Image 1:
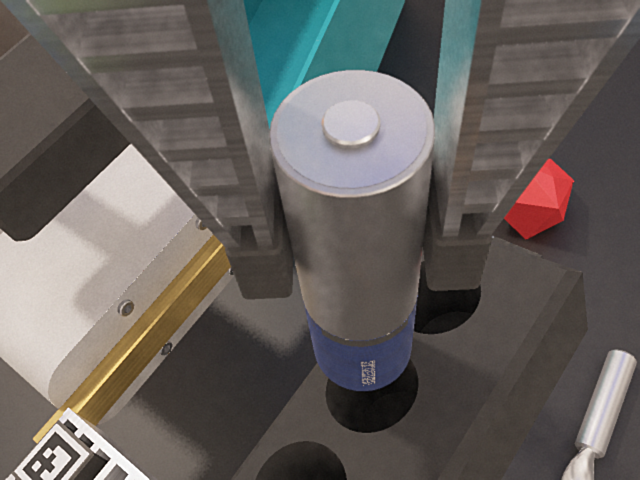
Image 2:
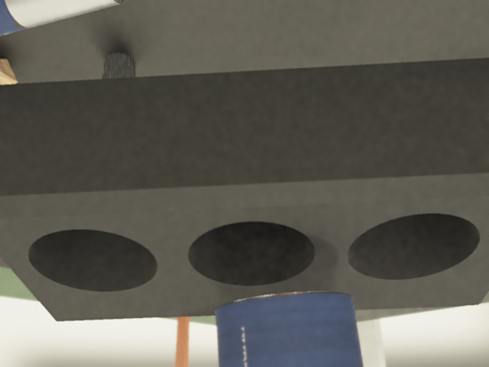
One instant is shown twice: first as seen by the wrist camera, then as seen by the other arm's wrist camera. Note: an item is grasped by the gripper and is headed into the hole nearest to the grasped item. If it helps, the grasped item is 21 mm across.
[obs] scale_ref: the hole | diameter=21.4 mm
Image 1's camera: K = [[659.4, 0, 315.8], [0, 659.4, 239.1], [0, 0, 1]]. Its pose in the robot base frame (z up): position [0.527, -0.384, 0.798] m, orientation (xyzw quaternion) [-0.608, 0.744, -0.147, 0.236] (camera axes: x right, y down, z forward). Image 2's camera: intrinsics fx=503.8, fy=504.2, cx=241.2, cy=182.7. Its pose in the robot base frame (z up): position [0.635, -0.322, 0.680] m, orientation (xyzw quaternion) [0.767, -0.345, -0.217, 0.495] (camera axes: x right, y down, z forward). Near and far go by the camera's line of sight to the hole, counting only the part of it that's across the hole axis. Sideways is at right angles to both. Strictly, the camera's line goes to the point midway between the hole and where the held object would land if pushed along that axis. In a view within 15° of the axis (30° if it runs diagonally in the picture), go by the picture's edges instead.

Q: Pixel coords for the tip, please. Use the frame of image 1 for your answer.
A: [362, 344]
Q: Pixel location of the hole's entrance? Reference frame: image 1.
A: [371, 386]
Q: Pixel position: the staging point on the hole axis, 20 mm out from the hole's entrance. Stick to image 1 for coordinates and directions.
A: [342, 341]
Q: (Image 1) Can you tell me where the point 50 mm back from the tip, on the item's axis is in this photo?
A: [355, 215]
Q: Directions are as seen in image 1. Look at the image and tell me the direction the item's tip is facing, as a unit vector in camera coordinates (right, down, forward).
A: [0.08, 0.53, 0.85]
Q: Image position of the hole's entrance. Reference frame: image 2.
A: [251, 256]
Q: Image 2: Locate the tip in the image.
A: [283, 302]
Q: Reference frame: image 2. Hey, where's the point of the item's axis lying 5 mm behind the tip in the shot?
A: [287, 336]
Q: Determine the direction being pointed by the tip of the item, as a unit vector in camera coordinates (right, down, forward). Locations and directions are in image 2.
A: [-0.08, -0.93, 0.36]
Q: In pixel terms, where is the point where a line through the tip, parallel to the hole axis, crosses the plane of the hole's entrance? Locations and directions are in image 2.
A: [279, 248]
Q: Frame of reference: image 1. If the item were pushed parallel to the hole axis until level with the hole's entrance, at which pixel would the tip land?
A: [374, 365]
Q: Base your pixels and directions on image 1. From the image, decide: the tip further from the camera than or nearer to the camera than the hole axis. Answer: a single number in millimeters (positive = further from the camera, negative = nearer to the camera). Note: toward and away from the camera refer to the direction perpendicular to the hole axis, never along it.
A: 4.1
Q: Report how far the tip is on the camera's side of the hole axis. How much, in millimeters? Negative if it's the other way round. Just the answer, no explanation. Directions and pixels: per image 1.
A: -4.1
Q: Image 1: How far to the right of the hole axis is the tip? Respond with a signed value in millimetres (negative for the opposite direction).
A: 3.2
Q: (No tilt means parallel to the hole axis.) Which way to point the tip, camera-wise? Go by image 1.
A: Toward the camera.
